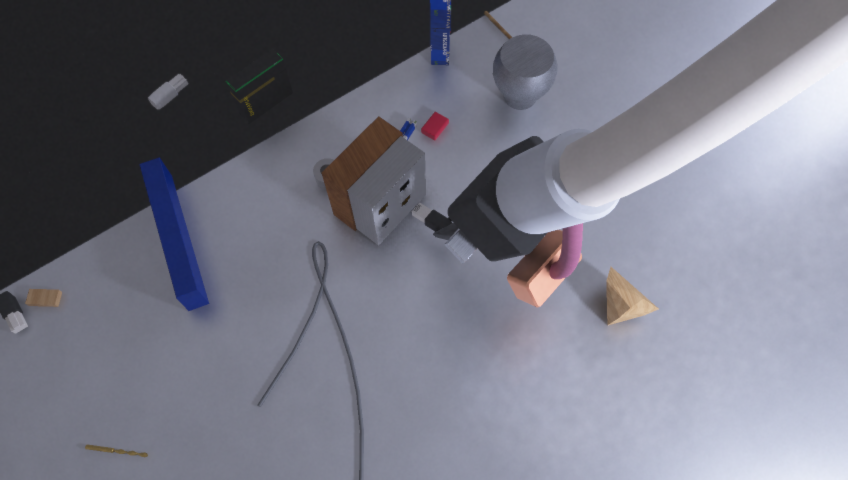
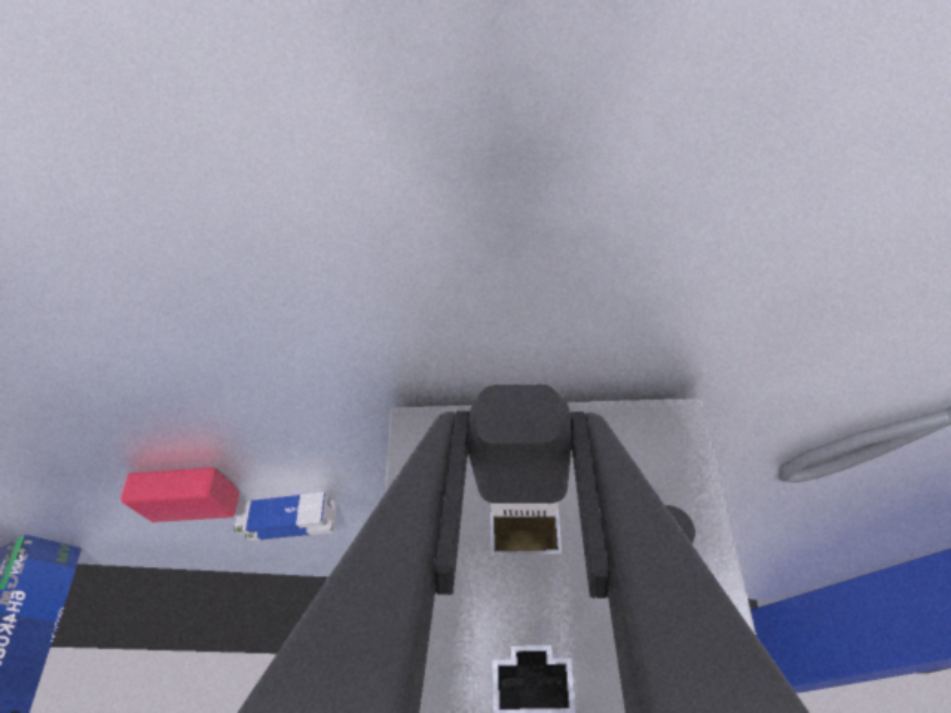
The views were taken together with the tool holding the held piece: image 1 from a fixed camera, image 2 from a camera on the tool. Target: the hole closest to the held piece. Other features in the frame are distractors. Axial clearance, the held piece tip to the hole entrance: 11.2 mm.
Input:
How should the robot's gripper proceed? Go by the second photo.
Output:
Swing the held piece's back end 2° right and 5° away from the camera, pivoting on its tip. Twist it 2° counterclockwise, as seen from its back end. Move the held piece 2 mm towards the camera. Then guide it straight in.
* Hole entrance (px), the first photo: x=405, y=200
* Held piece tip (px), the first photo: x=415, y=208
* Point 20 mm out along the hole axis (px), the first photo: x=423, y=213
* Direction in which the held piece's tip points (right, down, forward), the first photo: [-0.80, -0.51, 0.33]
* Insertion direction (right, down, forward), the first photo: [-0.77, -0.57, 0.27]
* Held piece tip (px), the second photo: x=524, y=498
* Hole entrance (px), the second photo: x=525, y=532
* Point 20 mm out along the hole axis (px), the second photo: x=527, y=492
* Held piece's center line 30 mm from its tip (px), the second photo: x=519, y=435
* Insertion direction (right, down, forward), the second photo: [0.04, 0.55, 0.83]
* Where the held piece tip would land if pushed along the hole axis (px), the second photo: x=524, y=520
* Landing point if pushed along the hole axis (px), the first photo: x=406, y=201
